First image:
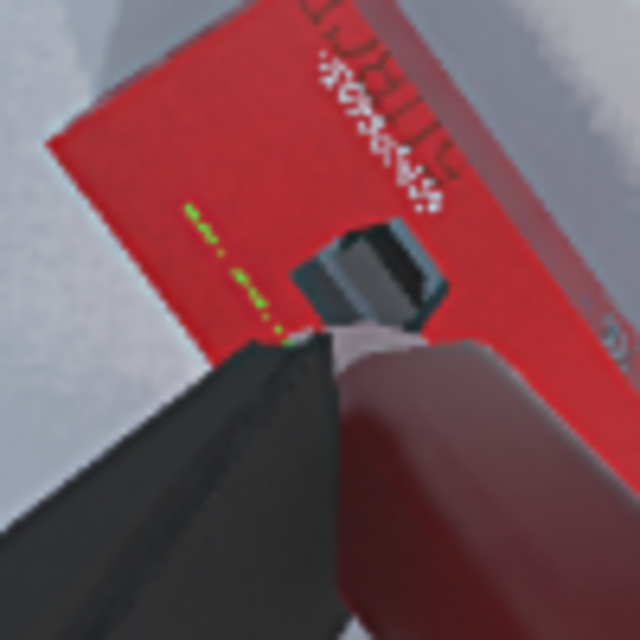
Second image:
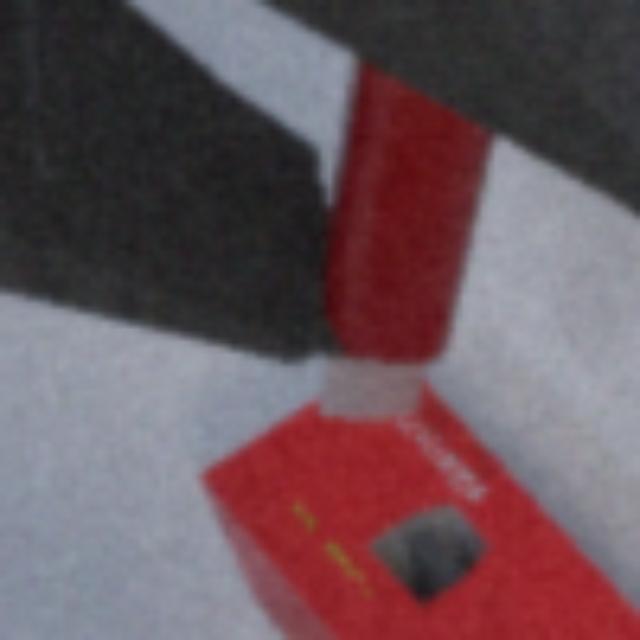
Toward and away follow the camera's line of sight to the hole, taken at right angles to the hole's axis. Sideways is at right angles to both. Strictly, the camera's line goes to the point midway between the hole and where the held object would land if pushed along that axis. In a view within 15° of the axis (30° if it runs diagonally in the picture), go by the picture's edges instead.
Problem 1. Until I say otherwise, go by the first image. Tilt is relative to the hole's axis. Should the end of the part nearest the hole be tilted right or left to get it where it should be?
right
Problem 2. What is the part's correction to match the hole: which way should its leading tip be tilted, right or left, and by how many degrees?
Right, 18 degrees
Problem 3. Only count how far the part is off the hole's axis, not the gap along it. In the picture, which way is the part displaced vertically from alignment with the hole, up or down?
Down
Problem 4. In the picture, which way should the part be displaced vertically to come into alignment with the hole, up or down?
Up
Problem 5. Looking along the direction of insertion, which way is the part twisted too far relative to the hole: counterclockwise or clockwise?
clockwise
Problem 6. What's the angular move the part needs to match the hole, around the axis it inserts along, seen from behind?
36 degrees counterclockwise
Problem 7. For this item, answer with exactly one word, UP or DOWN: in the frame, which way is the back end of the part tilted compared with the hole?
DOWN
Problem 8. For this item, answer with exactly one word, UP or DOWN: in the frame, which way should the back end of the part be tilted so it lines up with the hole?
UP
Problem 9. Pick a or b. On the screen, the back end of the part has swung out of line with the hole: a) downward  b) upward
a
